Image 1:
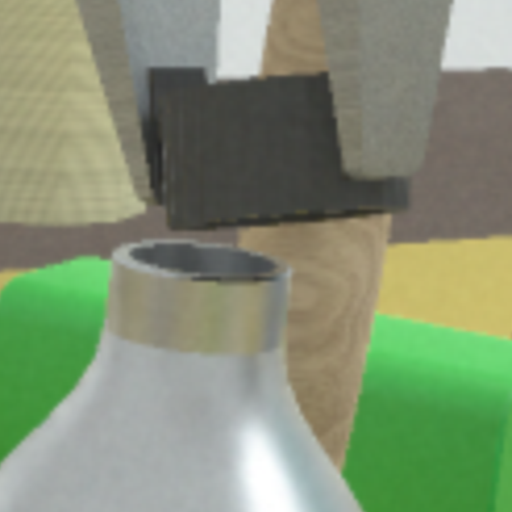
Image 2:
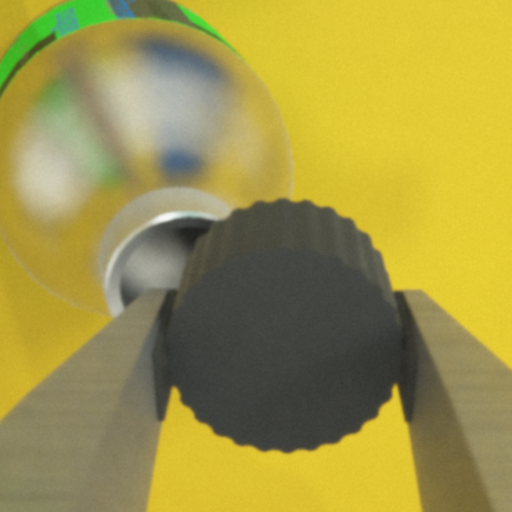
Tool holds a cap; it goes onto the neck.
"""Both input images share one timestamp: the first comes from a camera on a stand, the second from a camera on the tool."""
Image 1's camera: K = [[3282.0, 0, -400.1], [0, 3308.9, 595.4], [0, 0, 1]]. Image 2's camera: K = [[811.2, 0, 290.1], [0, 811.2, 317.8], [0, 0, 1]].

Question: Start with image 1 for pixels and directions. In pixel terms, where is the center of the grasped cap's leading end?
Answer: (287, 219)

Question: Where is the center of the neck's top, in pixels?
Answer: (202, 259)

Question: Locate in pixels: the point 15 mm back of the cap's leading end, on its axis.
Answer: (280, 102)

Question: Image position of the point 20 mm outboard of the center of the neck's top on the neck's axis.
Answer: (219, 109)

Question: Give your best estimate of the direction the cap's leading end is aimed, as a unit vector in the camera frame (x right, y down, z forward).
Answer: [0.07, 1.00, 0.05]

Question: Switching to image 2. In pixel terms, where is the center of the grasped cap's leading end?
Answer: (285, 297)

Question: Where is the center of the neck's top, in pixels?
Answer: (185, 286)

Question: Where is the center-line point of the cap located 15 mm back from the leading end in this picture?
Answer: (285, 349)

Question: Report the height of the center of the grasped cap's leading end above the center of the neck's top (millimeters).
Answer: 7.9 mm

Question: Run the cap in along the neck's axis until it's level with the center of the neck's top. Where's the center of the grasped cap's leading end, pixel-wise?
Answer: (271, 272)

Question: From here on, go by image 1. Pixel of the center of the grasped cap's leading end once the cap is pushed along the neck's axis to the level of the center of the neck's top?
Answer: (280, 279)

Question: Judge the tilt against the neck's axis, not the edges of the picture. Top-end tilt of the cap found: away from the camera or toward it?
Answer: The top end is tilted 13.3° away from the camera.

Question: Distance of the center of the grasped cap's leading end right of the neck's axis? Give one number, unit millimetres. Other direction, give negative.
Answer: 10.4

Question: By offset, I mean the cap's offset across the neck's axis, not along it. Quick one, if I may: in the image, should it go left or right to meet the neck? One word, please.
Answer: left

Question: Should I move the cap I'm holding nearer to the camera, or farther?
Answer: I should move it farther.

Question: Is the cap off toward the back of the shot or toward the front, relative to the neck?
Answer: Toward the front

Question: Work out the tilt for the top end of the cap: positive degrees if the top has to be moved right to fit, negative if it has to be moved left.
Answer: +9.9°

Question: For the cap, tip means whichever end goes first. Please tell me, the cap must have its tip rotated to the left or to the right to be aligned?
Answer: To the left.
